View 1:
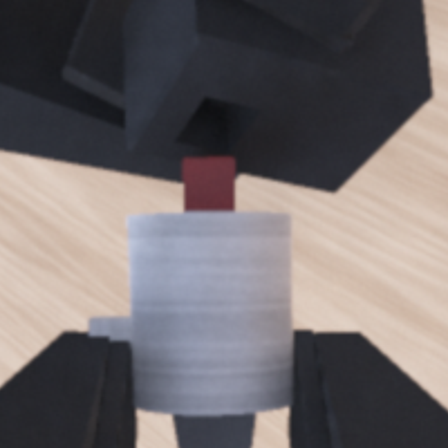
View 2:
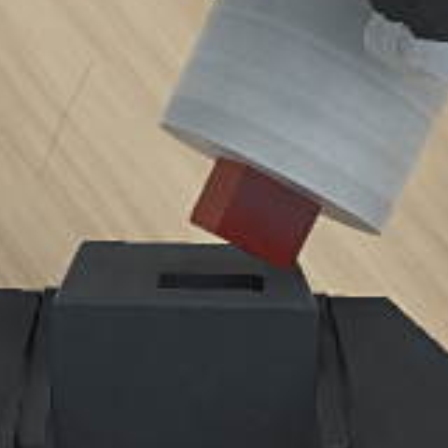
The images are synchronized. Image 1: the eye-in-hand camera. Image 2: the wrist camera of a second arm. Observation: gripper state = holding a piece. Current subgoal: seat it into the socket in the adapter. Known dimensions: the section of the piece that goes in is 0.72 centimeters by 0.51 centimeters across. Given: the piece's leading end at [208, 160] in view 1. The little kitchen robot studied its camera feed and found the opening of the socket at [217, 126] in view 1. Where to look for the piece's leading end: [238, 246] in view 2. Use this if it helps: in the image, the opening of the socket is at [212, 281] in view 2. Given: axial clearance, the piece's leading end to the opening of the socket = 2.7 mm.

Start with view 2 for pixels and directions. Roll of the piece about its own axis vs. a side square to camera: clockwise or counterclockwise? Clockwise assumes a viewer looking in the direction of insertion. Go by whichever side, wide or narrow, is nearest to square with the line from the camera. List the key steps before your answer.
Across its tip, its midline runs from [200, 227] to [275, 265]
Square to the camera, that would run from [196, 225] to [281, 267]
So it's rolled about 28° counterclockwise
=> Counterclockwise

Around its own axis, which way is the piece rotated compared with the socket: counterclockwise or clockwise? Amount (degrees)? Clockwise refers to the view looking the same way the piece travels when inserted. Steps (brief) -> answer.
Across its tip, its midline runs from [200, 227] to [275, 265]
Matched to the socket, that would run from [196, 225] to [281, 267]
So it's rolled about 24° counterclockwise
=> Counterclockwise, 24°

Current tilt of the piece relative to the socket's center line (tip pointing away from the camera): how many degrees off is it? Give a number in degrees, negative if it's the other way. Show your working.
If it were straight, the piece would be seen about 80° from end-on
It's seen about 92° from end-on
Its back end leans 92 - 80 = 12° away from the camera, so its tip points towards the camera
=> -12

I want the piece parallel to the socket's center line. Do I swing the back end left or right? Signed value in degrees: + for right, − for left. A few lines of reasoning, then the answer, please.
Tip at [238, 246]
10 mm back along its center line: [297, 124]
If it were straight, that would be at [243, 109]
The difference has a component of 55.6 px right
At about 13.54 px/mm, that's 55.6 / 13.54 = 4.1 mm
Its back end leans asin(4.1 / 10) = 24° that way, so its tip points left
=> -24

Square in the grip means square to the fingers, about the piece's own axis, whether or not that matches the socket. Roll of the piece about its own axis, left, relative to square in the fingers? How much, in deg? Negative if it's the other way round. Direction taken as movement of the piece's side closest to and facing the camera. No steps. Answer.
0

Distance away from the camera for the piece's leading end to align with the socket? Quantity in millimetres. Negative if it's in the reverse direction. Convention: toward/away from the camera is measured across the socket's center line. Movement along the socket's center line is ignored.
0.2

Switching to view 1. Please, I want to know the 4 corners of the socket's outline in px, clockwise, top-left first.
[205, 96], [262, 110], [228, 154], [173, 142]

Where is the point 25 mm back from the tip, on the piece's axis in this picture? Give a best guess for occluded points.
[213, 408]

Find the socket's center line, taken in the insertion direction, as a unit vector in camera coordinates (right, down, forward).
[-0.05, -0.97, 0.25]

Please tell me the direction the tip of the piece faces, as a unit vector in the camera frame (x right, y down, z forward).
[-0.01, -0.98, -0.20]

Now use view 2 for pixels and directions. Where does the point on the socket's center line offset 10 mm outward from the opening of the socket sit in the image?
[215, 147]

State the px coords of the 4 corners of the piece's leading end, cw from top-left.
[187, 221], [214, 233], [290, 272], [261, 259]

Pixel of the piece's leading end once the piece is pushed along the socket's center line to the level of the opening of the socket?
[237, 282]

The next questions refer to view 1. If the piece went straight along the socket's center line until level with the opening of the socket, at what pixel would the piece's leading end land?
[207, 136]

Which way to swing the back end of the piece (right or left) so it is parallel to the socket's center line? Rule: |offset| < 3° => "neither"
neither

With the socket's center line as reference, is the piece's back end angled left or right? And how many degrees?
Left, 1°
